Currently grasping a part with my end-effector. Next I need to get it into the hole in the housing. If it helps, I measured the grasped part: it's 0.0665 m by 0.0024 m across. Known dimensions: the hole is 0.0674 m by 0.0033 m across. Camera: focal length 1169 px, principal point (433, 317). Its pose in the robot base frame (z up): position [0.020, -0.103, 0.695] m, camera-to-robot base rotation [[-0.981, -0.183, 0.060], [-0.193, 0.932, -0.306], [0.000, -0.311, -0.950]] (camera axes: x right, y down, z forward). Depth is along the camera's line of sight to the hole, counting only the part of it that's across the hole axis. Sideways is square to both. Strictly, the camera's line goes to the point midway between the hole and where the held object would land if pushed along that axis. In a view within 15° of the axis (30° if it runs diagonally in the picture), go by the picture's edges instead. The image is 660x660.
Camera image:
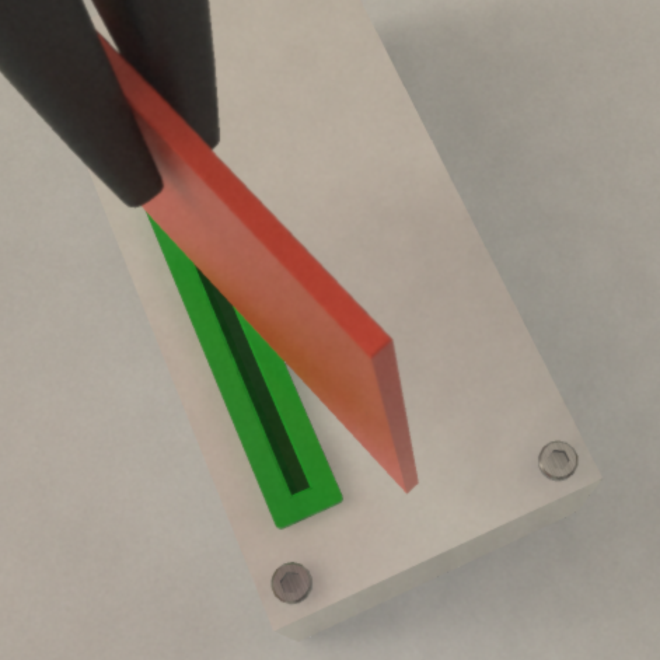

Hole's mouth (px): (224, 310)
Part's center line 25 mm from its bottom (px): (239, 282)
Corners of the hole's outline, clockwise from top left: (146, 150), (163, 143), (309, 486), (291, 495)
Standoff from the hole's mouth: 14.8 mm
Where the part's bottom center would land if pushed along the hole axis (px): (279, 358)
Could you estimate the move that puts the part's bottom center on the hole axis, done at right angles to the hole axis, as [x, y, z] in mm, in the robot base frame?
[11.2, -6.4, 0.0]
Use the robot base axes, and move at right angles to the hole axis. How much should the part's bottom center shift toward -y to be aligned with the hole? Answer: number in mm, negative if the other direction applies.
6.4
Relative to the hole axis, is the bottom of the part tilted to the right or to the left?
Right
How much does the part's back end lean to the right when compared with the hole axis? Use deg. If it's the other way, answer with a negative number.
-1.6
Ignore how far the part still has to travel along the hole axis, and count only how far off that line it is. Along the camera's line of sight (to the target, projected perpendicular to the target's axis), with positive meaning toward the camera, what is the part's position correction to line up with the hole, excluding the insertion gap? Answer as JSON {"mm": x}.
{"mm": -12.0}
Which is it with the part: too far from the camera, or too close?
Too close to the camera, 12.0 mm.
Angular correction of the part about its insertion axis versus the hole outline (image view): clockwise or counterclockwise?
clockwise
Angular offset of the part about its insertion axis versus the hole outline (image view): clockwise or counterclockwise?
counterclockwise
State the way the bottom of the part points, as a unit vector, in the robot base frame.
[-0.01, -0.04, -1.00]
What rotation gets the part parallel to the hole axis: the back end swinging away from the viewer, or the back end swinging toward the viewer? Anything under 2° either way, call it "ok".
ok
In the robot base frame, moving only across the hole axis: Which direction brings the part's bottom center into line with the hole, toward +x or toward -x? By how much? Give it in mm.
11.2 mm +x
